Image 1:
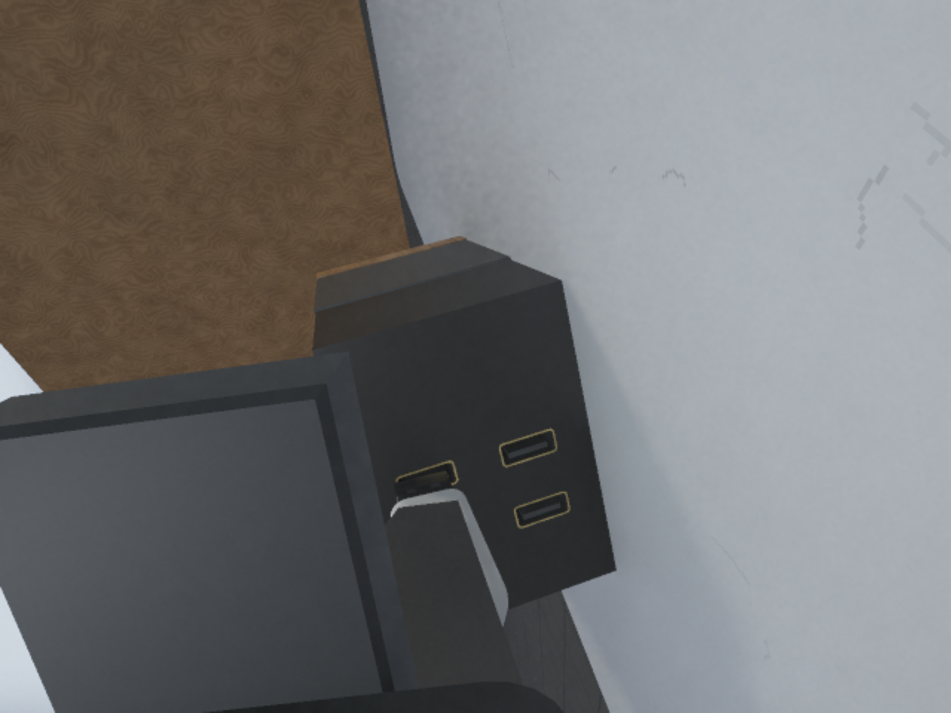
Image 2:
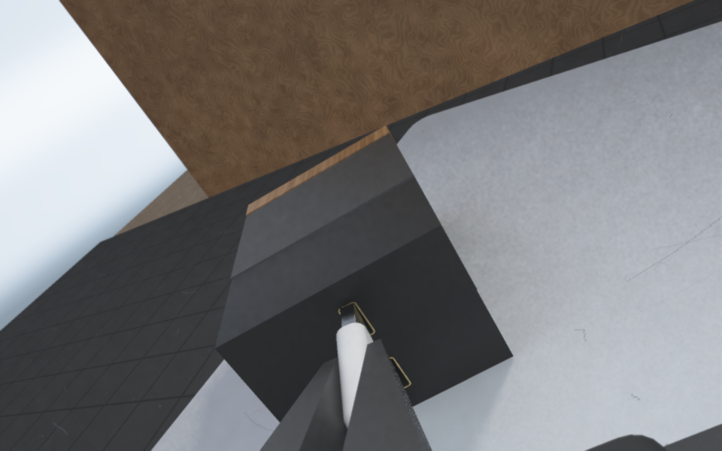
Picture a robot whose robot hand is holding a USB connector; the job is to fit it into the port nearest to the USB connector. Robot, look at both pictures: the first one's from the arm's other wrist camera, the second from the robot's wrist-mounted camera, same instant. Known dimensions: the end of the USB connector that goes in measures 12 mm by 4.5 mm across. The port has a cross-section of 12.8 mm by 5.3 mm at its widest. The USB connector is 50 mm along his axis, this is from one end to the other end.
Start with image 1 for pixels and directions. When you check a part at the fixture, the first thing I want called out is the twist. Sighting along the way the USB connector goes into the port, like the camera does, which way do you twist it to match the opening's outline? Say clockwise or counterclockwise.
counterclockwise
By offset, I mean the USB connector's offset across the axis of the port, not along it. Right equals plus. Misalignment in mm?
-1.6 mm
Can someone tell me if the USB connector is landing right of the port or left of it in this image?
It's landing left of it.
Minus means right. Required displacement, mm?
-1.6 mm
